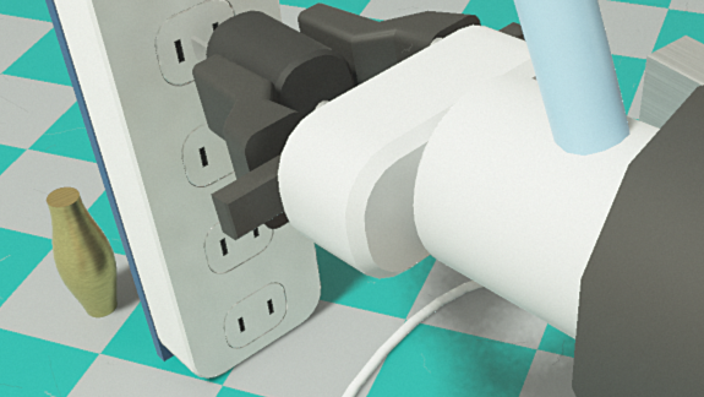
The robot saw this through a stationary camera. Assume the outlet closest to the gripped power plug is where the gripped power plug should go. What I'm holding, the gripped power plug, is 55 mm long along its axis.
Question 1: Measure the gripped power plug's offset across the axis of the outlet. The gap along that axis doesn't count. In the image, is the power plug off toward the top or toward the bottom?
Top
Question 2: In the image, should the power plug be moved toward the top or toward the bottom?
Bottom
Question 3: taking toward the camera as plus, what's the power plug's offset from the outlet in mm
-2.1 mm
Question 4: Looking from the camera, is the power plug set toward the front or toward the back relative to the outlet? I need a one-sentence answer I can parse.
It is set toward the back.
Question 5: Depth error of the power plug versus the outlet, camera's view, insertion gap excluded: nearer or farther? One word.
farther
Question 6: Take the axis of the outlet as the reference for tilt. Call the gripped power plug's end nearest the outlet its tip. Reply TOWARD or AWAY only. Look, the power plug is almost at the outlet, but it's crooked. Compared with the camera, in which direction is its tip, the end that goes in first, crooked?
AWAY
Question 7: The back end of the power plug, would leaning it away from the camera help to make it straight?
Yes
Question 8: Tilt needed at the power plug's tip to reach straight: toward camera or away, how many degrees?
Toward, 9.0°
